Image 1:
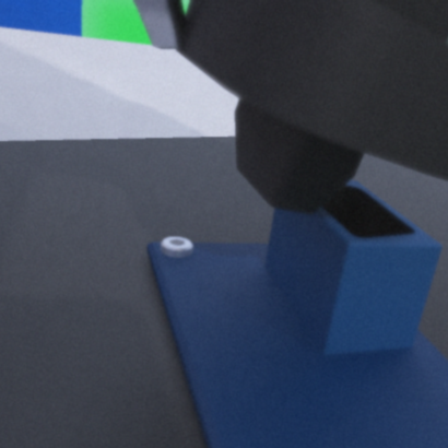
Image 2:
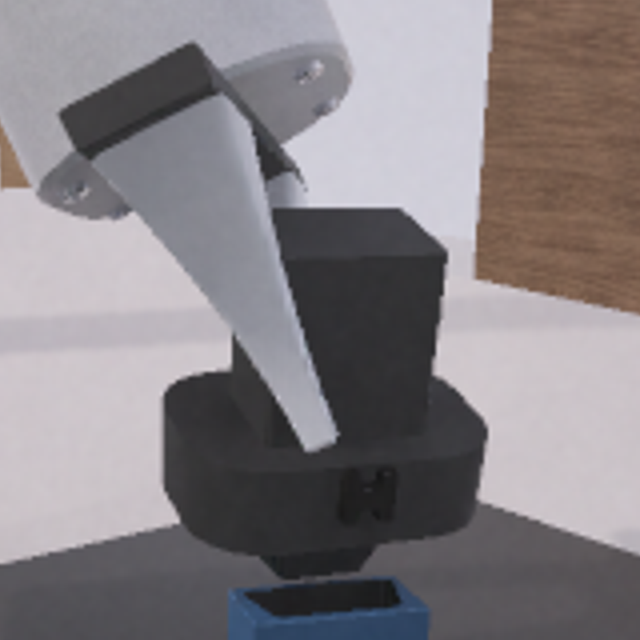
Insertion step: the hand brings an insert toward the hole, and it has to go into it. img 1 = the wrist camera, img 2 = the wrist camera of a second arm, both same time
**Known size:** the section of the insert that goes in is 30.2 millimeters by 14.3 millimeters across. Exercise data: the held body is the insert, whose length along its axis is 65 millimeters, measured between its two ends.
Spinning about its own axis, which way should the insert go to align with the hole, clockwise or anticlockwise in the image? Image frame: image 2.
It should go clockwise.

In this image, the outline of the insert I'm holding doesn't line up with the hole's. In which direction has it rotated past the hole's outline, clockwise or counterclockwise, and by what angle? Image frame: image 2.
Counterclockwise, 3°.

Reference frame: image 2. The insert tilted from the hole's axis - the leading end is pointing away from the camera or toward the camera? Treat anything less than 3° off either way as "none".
Away

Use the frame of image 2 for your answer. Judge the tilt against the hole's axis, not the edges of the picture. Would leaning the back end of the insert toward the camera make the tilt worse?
Yes

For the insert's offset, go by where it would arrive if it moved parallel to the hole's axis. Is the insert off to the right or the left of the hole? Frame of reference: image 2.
It's off to the left.

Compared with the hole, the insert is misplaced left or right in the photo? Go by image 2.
Left

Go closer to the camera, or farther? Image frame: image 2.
Closer.

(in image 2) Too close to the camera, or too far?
Too far.
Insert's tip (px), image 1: [275, 191]
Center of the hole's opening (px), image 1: [354, 206]
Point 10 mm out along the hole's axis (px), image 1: [365, 156]
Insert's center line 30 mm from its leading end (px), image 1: [338, 27]
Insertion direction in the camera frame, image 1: [-0.19, 0.90, 0.40]
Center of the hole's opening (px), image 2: [328, 598]
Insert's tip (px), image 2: [314, 563]
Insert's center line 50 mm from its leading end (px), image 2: [335, 318]
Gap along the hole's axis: 1.3 mm
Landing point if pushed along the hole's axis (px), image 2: [314, 569]
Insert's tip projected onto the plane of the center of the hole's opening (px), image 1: [274, 198]

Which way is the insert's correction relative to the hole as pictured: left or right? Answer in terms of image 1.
Right

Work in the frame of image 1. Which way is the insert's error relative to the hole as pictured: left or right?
Left
